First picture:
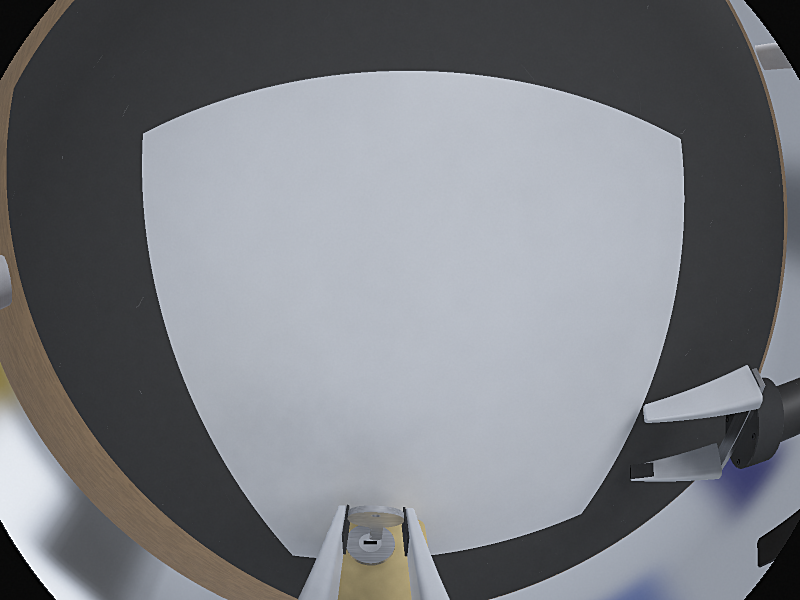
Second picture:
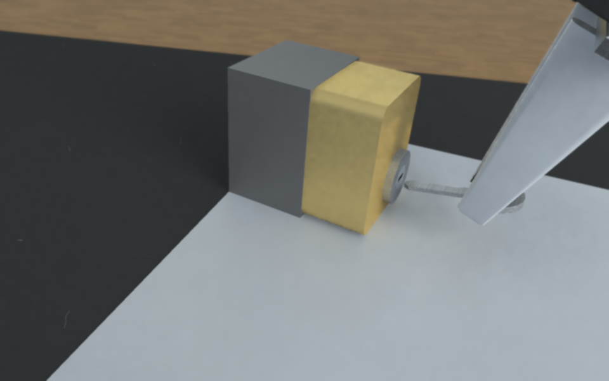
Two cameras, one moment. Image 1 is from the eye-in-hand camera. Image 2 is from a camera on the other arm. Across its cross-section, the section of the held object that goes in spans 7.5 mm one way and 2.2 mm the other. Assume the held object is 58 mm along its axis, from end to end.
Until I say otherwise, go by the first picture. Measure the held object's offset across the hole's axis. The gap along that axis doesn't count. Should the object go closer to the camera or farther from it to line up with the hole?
Closer
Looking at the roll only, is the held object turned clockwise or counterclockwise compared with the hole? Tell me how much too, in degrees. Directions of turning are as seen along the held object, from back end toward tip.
Clockwise, 2 degrees
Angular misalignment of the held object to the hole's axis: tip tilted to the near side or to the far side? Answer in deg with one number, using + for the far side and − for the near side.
11
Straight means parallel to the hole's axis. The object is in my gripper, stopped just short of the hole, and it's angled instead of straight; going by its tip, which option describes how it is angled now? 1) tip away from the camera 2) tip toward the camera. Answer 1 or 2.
1
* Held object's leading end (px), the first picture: [375, 538]
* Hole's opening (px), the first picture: [370, 542]
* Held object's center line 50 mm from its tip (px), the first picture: [376, 514]
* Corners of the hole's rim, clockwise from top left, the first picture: [363, 540], [377, 540], [377, 544], [363, 544]
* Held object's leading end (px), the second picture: [404, 184]
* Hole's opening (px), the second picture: [400, 177]
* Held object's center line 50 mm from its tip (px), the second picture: [506, 198]
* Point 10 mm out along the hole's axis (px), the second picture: [418, 183]
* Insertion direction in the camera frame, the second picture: [-0.89, -0.30, 0.35]
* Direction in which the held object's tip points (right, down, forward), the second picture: [-0.88, -0.14, 0.44]
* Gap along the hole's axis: 0.4 cm
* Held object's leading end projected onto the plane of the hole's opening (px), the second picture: [398, 182]
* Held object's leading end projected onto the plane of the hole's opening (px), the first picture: [375, 540]
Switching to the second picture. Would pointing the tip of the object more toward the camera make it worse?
No
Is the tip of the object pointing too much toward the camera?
No
